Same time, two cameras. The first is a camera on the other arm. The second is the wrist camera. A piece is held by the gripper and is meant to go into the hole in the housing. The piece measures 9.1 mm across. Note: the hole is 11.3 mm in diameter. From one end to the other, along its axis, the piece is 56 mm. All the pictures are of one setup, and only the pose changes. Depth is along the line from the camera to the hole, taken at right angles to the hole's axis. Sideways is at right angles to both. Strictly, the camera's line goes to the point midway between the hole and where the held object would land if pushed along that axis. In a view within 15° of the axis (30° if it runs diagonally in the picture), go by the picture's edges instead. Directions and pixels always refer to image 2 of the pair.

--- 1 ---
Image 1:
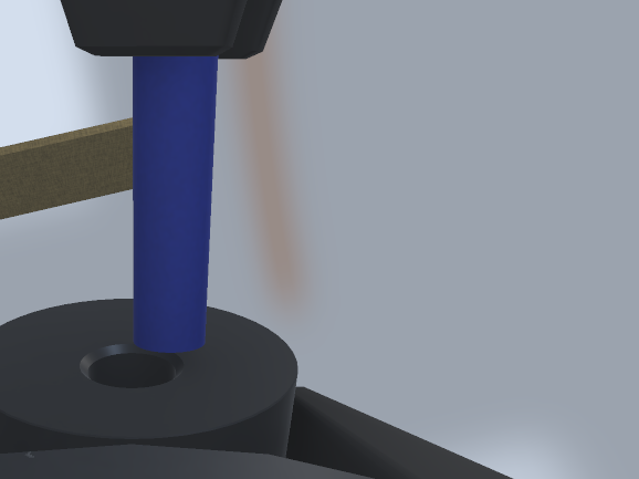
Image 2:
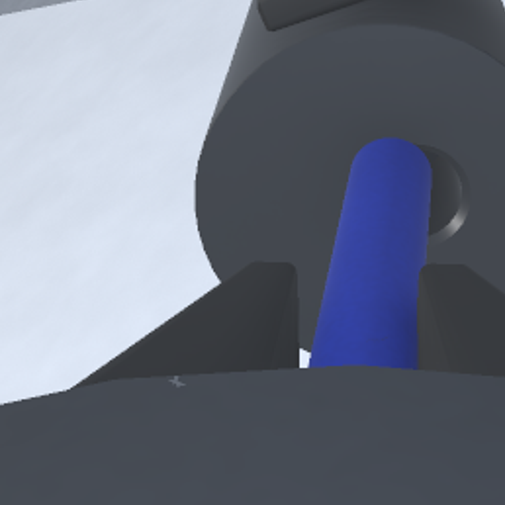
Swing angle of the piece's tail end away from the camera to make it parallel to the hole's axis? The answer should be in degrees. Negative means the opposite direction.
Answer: -2
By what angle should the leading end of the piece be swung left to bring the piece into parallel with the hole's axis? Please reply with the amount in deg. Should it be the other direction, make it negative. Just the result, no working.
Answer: 5

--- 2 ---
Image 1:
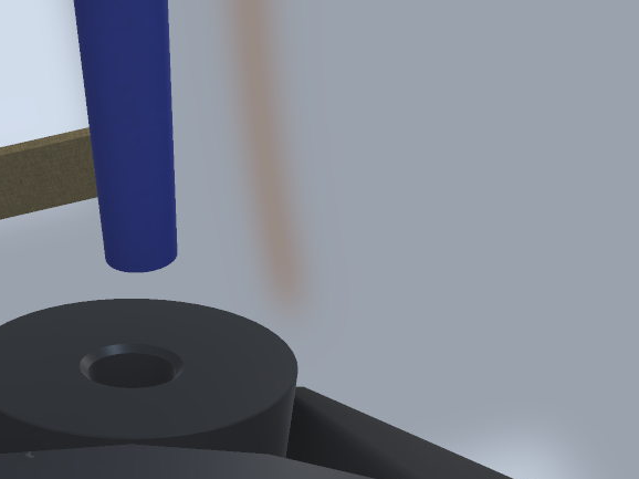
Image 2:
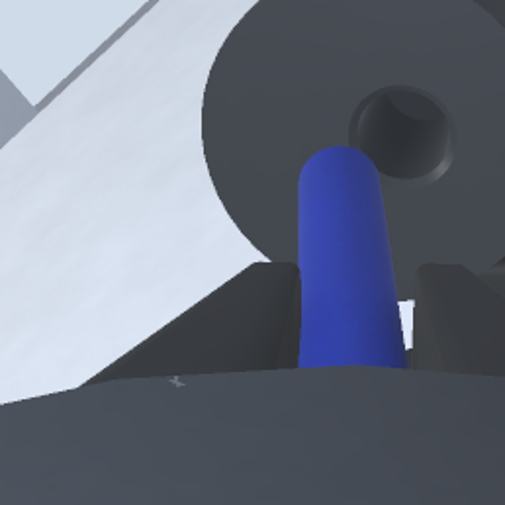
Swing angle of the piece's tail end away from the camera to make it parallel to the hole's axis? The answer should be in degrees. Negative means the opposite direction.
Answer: 5
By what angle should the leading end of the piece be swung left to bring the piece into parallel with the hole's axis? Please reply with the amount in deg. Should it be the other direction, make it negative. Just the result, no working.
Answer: -12

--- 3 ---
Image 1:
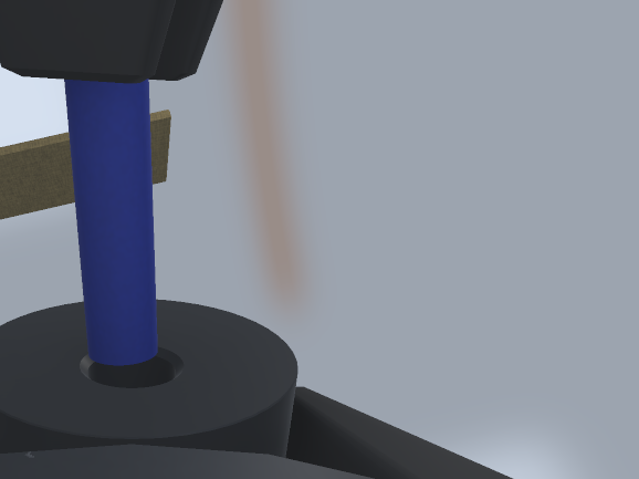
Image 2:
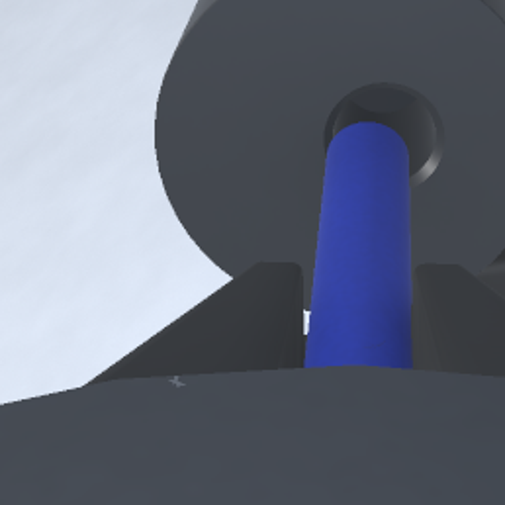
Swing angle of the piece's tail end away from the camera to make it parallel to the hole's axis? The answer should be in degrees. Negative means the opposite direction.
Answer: -3
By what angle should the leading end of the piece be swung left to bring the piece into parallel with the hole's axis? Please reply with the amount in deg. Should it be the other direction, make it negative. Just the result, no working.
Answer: 1

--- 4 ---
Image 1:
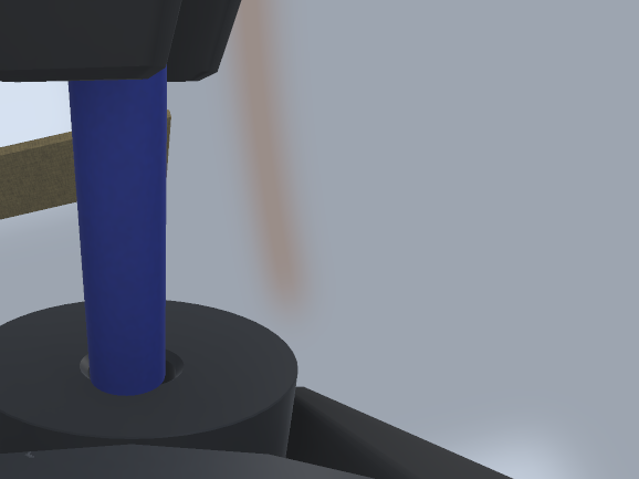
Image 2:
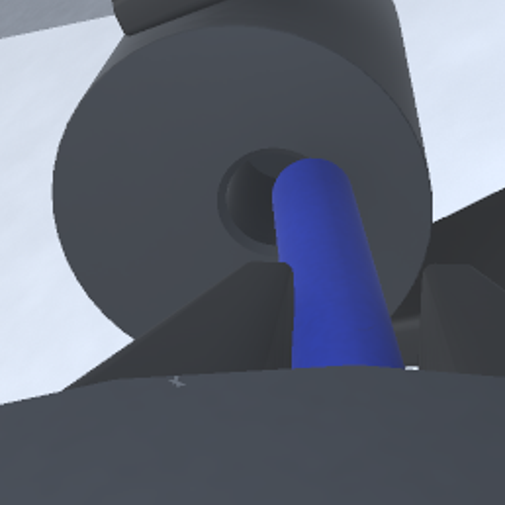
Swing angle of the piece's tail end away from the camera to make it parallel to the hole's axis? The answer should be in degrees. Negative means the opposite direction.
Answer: 1
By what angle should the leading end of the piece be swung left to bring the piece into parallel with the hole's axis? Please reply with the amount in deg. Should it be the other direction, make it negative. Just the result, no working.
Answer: -6
